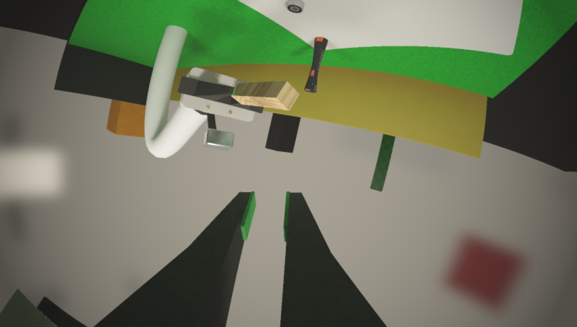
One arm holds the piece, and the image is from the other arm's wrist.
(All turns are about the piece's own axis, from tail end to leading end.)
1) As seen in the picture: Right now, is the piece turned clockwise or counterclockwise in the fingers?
Clockwise

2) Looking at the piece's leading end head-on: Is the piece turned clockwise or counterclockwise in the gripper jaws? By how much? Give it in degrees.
Clockwise, 20°

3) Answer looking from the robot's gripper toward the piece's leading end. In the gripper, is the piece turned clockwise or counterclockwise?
Counterclockwise

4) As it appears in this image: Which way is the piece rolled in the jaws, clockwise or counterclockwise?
Clockwise
